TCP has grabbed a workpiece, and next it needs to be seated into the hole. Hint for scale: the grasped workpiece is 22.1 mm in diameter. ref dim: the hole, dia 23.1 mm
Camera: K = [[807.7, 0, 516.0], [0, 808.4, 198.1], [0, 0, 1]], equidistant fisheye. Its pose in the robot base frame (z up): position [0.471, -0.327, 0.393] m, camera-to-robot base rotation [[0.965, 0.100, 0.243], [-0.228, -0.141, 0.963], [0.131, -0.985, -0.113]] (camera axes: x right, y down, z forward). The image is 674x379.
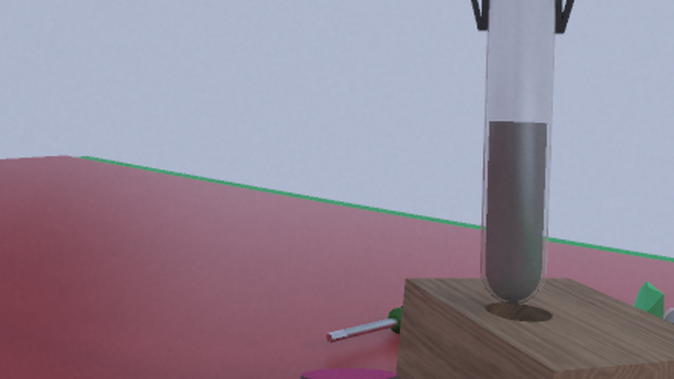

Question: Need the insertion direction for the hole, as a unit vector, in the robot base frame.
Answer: [0.00, 0.00, -1.00]

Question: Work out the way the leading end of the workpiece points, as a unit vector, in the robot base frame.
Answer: [0.10, -0.02, -1.00]

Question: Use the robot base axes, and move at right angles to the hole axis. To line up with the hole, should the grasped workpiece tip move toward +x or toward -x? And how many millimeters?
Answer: 2.5 mm +x

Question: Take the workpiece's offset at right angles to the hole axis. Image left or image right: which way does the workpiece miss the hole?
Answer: Image left

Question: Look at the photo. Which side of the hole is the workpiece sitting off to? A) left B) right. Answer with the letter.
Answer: A

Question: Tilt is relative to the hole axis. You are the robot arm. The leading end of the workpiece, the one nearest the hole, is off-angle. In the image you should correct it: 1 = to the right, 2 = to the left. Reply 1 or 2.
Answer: 2

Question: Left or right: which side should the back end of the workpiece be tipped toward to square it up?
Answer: Right
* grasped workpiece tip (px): (512, 302)
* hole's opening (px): (518, 311)
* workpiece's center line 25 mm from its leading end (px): (514, 228)
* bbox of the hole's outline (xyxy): [484, 302, 552, 321]
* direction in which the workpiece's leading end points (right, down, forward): [-0.03, 0.99, 0.12]
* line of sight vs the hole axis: 76°
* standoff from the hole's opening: 2.9 mm
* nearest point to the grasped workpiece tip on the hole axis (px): (519, 303)
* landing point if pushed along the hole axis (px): (511, 311)
